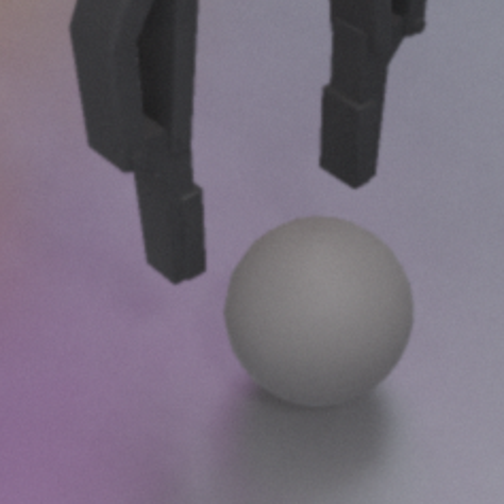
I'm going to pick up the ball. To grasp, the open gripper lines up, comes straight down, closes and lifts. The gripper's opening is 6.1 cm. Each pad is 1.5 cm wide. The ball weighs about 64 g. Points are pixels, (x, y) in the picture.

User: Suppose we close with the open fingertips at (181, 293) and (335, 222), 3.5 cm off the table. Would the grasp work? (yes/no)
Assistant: no
